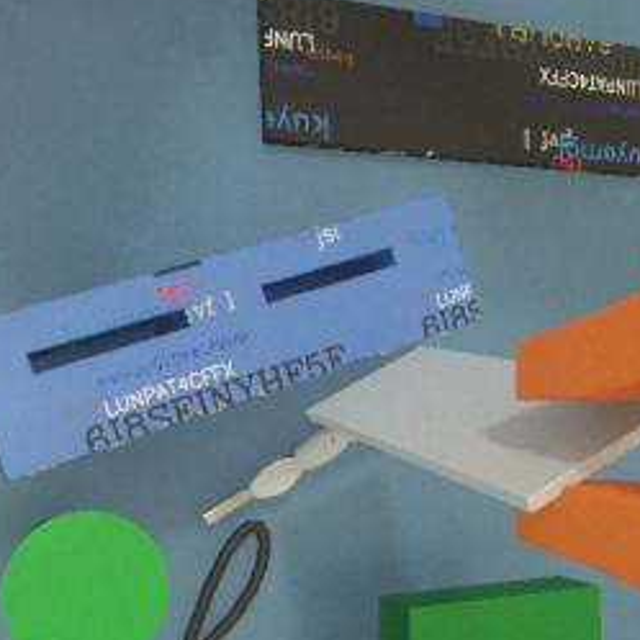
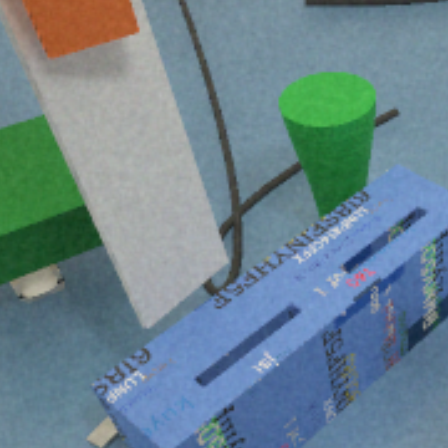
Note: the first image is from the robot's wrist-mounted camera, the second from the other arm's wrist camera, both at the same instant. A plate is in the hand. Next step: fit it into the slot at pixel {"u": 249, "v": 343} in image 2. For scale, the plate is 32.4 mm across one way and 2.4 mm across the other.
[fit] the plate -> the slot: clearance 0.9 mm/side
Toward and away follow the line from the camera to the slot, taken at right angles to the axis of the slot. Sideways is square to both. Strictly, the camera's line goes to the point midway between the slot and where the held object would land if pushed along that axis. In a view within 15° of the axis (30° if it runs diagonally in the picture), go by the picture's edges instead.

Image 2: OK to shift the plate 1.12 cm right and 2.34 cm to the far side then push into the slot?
No. That move goes the wrong way. Swing the plate's rear end 9° to the near side, pivoting on its tip. Twist it 10° clockwise, as seen from its rear end. Move the plate 1.12 cm right and 2.34 cm to the near side. Then push it straight in.
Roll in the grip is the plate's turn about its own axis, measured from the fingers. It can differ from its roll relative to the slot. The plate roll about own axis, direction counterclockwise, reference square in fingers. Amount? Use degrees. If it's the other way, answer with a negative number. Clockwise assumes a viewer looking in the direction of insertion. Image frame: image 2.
29
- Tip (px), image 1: (366, 382)
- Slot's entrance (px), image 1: (331, 274)
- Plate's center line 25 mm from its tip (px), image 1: (416, 395)
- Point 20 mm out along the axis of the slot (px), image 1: (368, 259)
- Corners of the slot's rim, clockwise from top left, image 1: (262, 285), (391, 247), (396, 264), (267, 303)
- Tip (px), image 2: (187, 293)
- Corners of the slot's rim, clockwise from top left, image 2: (193, 378), (291, 303), (301, 310), (203, 386)
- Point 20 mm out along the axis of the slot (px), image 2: (232, 289)
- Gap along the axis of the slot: 0.15 cm
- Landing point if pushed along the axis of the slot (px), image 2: (188, 297)
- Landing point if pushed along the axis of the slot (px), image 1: (363, 382)
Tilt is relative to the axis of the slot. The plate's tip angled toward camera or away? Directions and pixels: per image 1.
away
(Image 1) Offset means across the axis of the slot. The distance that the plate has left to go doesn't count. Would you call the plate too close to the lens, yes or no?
No
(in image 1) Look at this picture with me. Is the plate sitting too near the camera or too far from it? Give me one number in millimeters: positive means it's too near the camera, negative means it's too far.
-1.5 mm
